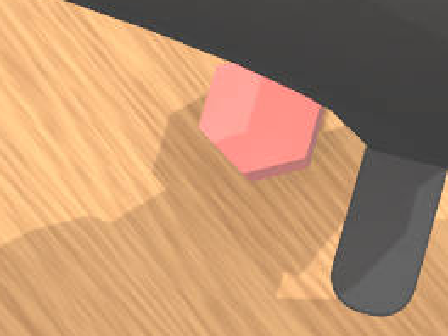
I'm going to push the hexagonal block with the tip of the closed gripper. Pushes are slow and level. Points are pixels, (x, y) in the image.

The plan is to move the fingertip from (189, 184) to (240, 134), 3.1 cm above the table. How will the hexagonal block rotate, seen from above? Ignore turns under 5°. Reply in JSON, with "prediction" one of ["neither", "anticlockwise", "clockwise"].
{"prediction": "neither"}
